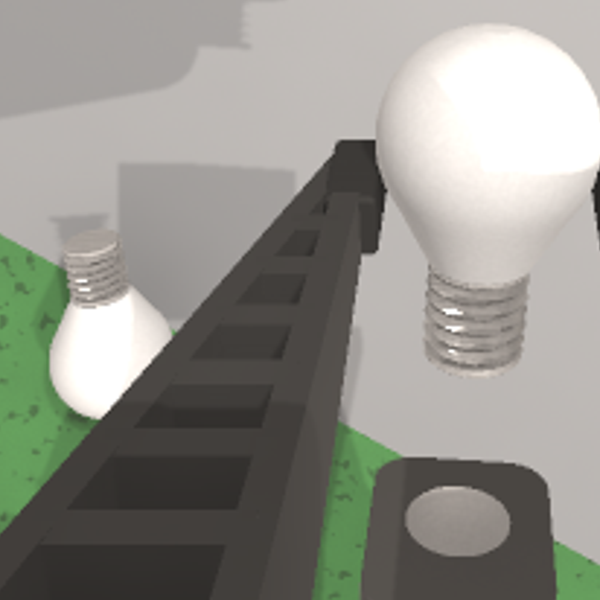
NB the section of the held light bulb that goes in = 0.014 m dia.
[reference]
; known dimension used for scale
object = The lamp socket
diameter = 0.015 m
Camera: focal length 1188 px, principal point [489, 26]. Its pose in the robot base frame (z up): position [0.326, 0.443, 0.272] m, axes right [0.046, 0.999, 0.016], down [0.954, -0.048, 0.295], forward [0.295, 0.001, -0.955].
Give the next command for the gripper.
It's lined up and straight, so push it straight in.
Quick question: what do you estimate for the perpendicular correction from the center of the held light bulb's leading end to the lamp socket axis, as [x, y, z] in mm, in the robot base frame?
[0.0, 0.0, 0.2]
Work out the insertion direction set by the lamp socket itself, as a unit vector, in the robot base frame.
[0.99, -0.12, 0.03]
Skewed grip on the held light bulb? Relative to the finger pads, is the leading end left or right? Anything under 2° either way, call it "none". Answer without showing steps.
Left
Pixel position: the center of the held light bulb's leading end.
[472, 352]
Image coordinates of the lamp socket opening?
[458, 520]
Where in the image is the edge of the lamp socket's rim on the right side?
[510, 524]
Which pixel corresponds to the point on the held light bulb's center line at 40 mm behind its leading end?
[494, 75]
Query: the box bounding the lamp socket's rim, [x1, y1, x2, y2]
[405, 486, 510, 556]
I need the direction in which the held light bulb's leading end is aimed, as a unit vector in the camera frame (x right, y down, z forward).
[-0.07, 0.96, 0.26]
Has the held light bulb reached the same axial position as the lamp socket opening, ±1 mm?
No
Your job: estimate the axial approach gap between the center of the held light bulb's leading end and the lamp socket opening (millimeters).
27 mm
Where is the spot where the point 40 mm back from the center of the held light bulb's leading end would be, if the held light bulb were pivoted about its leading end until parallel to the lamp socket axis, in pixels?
[495, 76]
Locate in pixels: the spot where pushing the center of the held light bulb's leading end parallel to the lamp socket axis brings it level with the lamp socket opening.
[458, 519]
